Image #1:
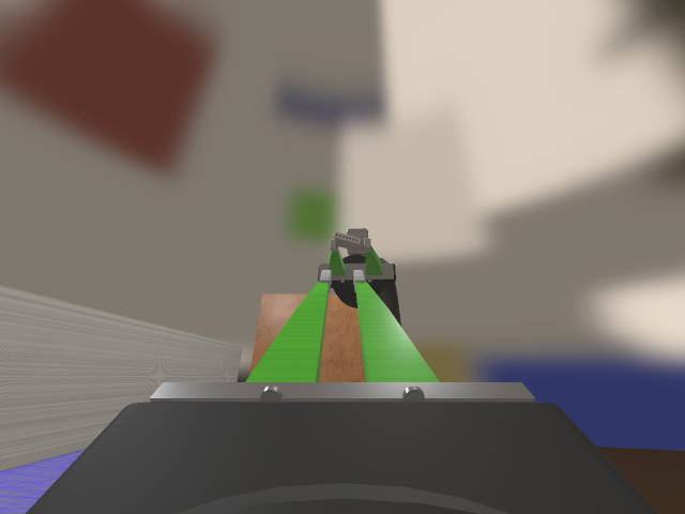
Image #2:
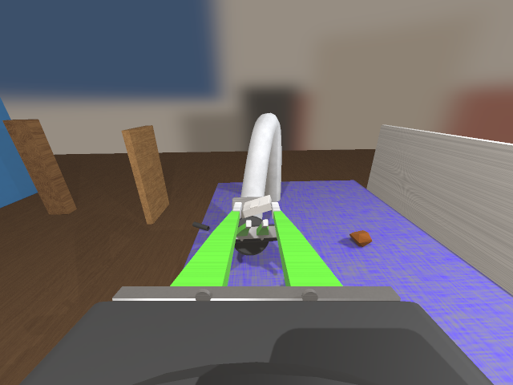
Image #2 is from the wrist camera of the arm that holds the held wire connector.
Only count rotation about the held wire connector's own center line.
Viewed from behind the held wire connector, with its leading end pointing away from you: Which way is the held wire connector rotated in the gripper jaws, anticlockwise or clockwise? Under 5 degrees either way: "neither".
anticlockwise
